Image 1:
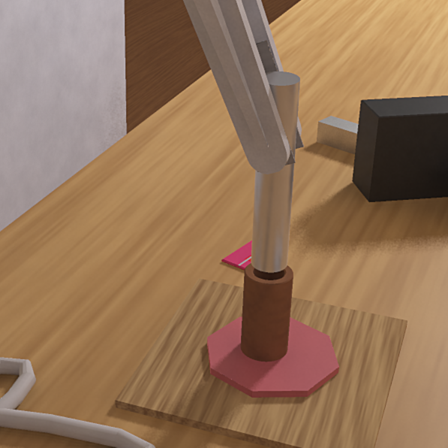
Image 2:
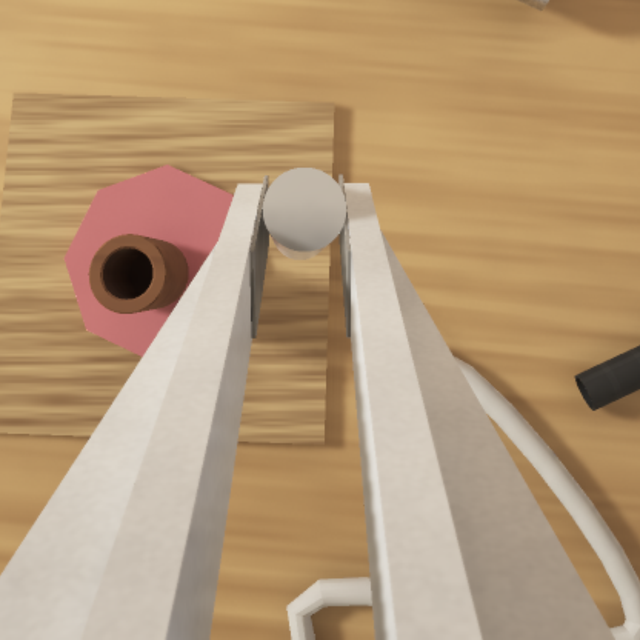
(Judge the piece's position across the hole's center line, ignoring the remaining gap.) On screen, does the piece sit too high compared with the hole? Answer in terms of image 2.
Yes
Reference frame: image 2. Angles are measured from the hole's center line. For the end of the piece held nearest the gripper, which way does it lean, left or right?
right
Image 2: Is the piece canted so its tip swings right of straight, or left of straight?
Left
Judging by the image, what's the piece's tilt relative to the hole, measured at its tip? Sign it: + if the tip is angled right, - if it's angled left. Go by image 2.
-2°
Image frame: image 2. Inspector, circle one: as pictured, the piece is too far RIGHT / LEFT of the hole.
Right
